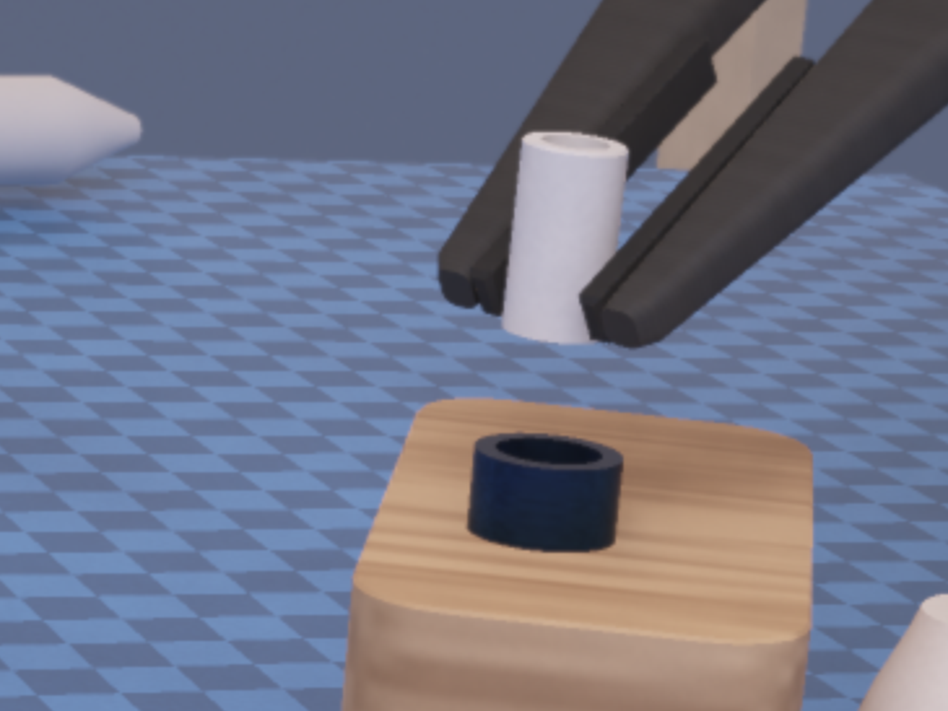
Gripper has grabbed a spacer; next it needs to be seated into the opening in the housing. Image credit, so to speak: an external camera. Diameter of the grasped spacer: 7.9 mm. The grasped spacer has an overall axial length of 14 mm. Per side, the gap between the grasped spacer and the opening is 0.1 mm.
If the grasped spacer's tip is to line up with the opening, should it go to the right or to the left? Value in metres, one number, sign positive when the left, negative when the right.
-0.0005

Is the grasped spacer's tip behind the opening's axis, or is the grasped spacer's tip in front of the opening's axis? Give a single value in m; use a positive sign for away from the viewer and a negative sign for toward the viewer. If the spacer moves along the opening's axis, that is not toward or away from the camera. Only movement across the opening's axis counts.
-0.0007

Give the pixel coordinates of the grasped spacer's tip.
[554, 331]

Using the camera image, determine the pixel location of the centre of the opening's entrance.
[549, 451]

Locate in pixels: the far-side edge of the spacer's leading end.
[555, 319]

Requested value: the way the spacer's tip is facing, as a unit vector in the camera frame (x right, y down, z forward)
[-0.12, 0.94, 0.33]

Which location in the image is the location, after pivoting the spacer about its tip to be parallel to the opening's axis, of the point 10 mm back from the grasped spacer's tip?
[567, 198]

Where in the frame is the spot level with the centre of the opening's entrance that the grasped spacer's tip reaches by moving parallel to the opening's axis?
[542, 452]
